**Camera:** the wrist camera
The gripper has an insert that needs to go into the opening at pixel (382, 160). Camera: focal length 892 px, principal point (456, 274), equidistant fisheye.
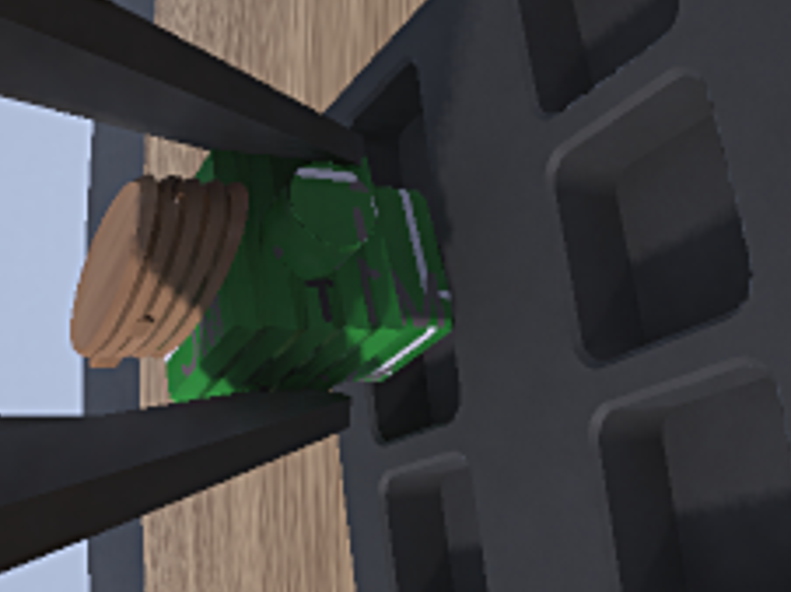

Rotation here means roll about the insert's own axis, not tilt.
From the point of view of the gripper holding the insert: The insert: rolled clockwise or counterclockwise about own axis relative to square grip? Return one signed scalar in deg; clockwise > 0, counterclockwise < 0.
-27
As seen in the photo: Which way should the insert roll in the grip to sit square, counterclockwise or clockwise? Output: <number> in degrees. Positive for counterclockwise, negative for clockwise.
-27
